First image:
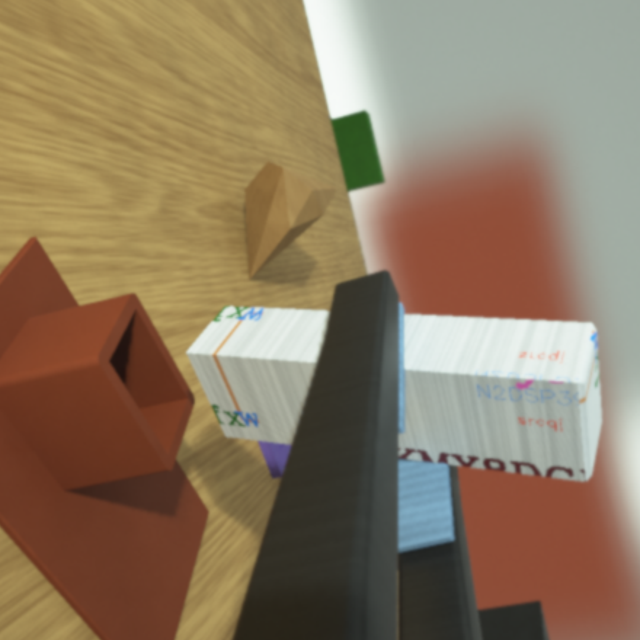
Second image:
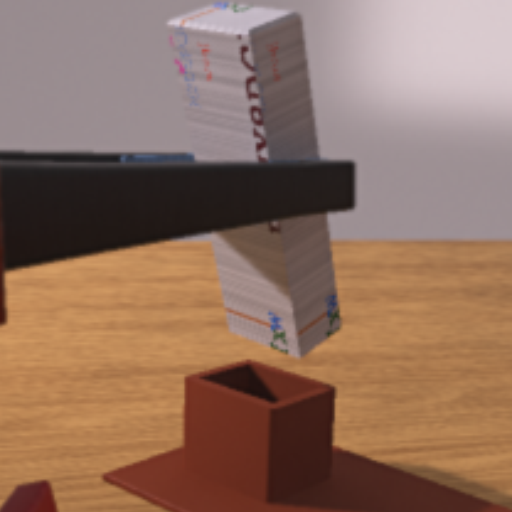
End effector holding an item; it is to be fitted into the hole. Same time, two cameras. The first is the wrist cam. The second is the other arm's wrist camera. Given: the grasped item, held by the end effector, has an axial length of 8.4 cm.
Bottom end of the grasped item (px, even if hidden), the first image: (221, 371)
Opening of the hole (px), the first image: (152, 381)
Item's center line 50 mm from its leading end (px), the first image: (424, 389)
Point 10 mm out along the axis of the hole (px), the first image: (192, 372)
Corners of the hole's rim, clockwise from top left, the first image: (136, 308), (187, 398), (168, 454), (108, 361)
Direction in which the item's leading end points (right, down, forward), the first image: [-0.92, -0.05, 0.38]
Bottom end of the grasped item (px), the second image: (285, 332)
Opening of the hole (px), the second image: (260, 382)
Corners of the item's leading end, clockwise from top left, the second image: (235, 333), (272, 308), (336, 331), (300, 358)
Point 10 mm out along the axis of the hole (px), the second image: (261, 346)
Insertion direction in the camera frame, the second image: [-0.07, 0.97, 0.24]
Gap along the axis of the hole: 14 mm
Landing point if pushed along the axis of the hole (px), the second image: (283, 382)
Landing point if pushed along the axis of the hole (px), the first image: (165, 383)
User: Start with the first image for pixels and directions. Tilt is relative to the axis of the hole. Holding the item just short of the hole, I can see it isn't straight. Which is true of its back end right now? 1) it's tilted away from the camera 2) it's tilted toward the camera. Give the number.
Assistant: 2
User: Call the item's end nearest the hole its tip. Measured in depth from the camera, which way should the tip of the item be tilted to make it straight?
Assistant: Toward the camera
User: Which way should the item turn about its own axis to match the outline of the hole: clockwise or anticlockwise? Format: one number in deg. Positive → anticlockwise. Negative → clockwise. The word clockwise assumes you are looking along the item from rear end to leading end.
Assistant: 0
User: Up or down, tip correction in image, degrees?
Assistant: Down 14°
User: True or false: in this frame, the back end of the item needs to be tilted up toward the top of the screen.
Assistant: True
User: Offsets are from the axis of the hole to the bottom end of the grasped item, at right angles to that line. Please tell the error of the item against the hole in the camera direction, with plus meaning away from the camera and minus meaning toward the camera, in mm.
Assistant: +6 mm
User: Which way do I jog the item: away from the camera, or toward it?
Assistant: toward
